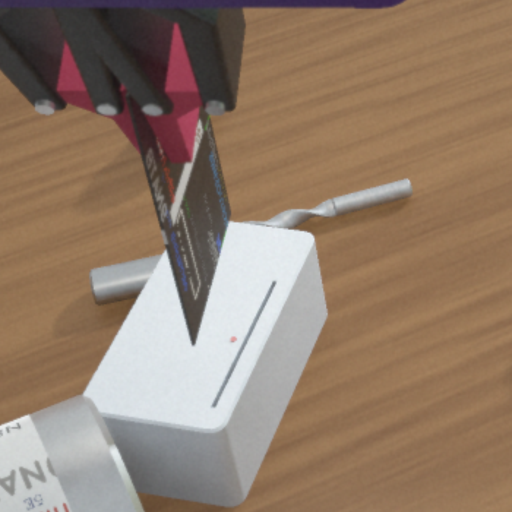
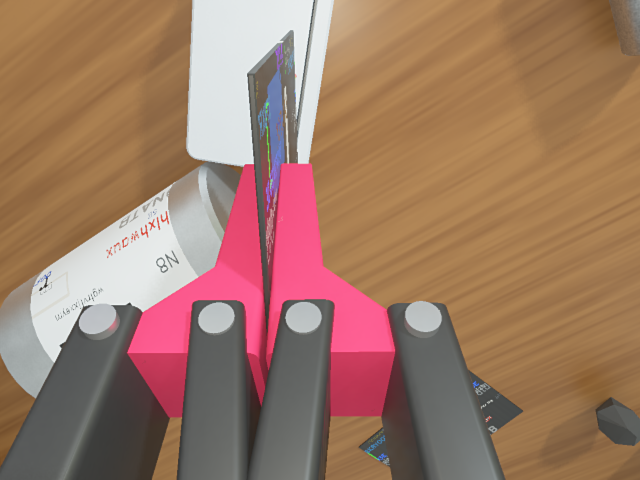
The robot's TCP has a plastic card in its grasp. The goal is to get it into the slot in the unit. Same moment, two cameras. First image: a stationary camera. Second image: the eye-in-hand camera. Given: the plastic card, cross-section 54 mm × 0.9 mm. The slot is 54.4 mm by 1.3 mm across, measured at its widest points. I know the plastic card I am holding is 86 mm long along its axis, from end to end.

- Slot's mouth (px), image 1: (245, 341)
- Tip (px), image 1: (212, 277)
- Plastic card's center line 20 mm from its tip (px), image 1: (200, 225)
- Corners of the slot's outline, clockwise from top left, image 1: (271, 282), (275, 283), (216, 404), (211, 404)
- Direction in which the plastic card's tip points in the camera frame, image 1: [0.03, 0.70, 0.71]
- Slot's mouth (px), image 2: (304, 77)
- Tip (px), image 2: (295, 129)
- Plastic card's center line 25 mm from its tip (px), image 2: (290, 153)
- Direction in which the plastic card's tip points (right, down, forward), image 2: [0.00, -0.45, 0.90]
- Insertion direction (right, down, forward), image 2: [0.01, -0.44, 0.90]
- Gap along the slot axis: 36.5 mm
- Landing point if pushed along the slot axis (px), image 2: (300, 106)
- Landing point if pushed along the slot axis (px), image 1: (233, 364)
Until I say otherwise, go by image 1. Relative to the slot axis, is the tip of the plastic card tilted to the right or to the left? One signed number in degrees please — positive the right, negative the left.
0
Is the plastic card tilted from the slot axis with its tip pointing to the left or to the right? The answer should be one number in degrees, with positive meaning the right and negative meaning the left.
0
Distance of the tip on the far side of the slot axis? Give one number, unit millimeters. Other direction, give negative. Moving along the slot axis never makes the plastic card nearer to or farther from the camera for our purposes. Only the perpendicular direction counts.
-8.6
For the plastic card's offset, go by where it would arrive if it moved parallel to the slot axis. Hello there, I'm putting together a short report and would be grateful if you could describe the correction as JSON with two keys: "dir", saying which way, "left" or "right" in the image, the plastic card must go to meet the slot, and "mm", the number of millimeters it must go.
{"dir": "right", "mm": 4.8}
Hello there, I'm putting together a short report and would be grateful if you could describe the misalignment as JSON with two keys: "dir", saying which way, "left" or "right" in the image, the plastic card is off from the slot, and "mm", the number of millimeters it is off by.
{"dir": "left", "mm": 4.8}
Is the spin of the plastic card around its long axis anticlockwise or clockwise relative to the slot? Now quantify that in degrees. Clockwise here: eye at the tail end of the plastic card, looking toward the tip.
10 degrees anticlockwise
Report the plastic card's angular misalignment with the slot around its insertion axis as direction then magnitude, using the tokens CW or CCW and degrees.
CCW 10
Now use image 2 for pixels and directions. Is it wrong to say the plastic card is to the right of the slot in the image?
Yes
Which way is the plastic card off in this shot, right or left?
It's off to the left.
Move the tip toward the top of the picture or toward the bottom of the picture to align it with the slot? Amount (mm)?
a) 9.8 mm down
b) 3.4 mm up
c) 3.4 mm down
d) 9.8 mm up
d
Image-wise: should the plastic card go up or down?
Up
